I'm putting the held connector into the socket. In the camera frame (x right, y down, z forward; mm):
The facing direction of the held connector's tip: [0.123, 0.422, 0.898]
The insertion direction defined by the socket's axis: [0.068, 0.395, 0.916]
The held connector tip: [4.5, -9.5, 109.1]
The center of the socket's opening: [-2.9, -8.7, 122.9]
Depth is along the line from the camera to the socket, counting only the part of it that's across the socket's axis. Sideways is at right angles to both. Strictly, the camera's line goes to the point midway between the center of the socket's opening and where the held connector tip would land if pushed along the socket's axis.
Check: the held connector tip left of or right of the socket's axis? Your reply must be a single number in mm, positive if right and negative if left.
7.7

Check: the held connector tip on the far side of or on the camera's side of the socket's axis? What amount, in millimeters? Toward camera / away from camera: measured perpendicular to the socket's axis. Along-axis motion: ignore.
5.6 mm to the camera's side

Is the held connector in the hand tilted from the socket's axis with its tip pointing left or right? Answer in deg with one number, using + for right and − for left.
3

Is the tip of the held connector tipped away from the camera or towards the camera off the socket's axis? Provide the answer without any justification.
towards
